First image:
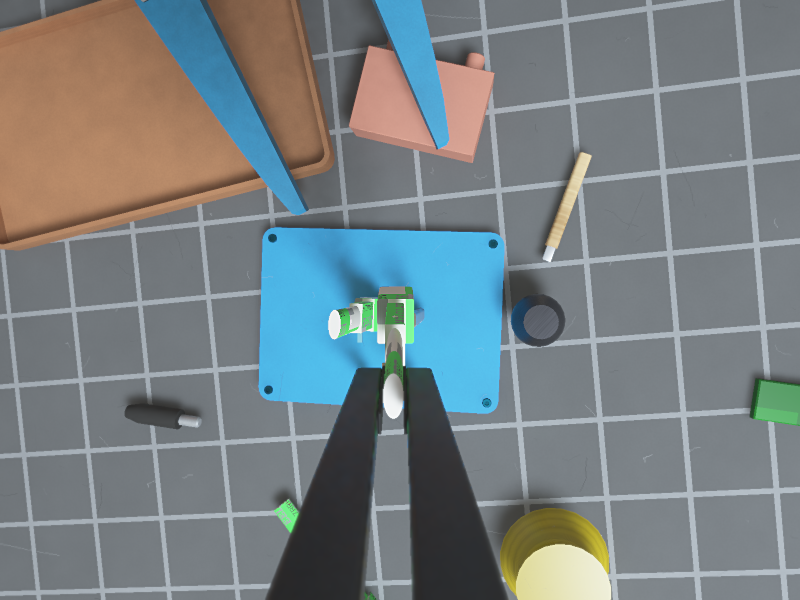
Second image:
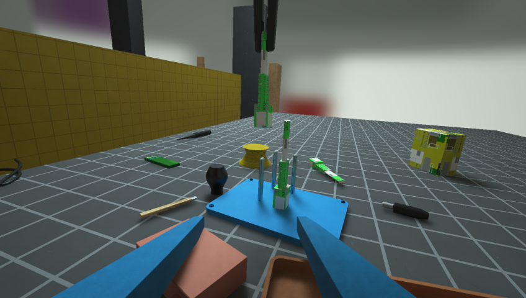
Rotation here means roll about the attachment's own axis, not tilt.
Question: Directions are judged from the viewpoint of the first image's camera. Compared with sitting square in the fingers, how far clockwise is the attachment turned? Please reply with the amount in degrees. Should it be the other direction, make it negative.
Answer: 0.0
